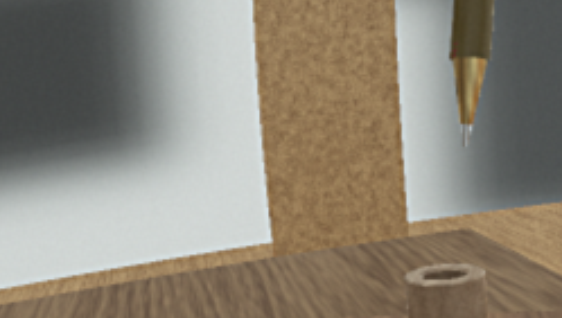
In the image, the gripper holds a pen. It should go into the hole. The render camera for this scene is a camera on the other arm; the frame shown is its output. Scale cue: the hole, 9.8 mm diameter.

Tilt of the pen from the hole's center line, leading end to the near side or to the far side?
Near side
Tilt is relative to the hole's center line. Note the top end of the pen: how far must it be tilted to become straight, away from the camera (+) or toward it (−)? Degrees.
-8°
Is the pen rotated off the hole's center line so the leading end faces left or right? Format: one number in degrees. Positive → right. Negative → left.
-6
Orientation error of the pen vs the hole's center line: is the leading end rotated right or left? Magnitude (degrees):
Left, 6°
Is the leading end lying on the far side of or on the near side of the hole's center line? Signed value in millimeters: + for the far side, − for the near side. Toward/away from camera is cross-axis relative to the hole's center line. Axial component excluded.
7.6
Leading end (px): (465, 146)
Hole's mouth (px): (444, 273)
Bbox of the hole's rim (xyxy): [422, 267, 466, 279]
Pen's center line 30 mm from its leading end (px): (473, 11)
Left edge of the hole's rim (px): (422, 275)
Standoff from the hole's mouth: 26.1 mm
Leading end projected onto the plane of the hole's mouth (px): (472, 262)
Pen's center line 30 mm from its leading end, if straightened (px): (459, 9)
